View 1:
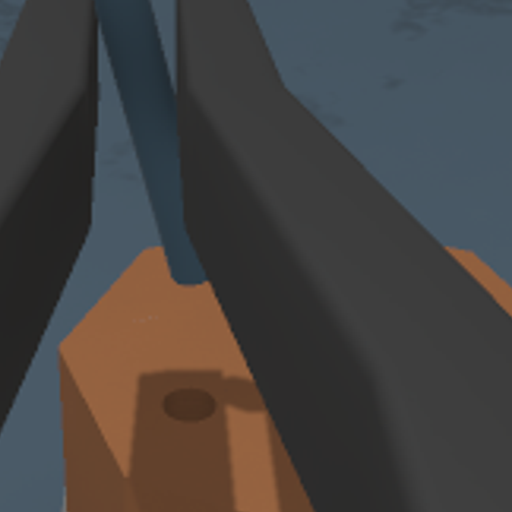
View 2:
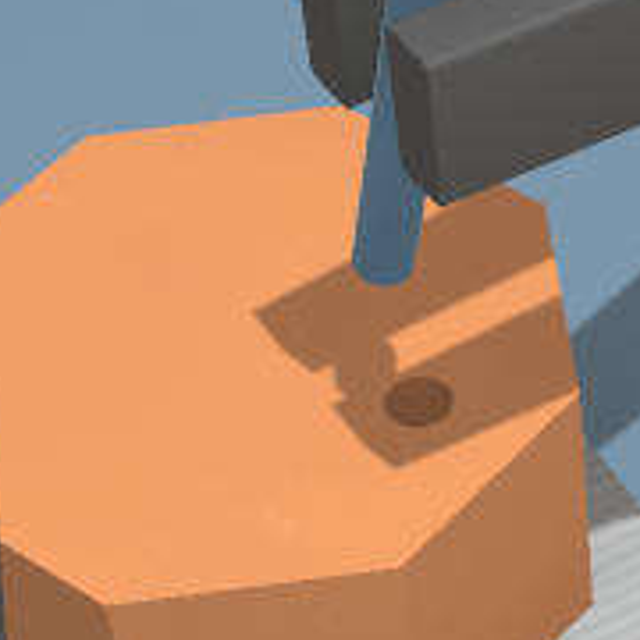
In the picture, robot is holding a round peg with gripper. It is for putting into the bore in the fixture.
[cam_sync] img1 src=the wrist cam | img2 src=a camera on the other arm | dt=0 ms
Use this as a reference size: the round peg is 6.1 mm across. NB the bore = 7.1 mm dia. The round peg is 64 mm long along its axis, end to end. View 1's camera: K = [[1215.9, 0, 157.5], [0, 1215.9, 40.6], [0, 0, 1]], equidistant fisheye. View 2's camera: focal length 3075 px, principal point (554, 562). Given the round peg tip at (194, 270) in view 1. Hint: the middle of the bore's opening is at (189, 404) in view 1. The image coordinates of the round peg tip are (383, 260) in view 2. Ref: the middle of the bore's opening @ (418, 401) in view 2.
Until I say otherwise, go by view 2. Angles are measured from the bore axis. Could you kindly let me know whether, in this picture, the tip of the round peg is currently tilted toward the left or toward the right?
The tip is tilted toward the left.

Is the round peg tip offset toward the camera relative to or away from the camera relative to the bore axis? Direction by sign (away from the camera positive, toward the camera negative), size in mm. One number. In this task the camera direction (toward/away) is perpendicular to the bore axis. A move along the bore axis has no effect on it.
-0.4

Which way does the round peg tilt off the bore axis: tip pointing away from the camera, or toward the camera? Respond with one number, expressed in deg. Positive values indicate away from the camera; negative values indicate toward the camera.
10.3

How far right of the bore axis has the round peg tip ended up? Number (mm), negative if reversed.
-1.7
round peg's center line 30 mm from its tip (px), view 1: (137, 60)
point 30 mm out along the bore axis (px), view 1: (193, 208)
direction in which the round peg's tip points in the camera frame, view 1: [0.23, 0.87, 0.44]
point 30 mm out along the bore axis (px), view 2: (391, 177)
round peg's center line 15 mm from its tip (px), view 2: (398, 160)
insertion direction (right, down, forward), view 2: [0.05, 0.65, 0.75]
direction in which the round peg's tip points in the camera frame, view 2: [-0.14, 0.52, 0.84]
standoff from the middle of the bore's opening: 20.1 mm
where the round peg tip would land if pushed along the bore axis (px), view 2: (402, 407)
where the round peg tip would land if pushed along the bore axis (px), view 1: (191, 396)

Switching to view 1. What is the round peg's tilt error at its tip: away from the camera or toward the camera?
The tip is off by 5.0° away from the camera.

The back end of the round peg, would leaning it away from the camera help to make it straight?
Yes
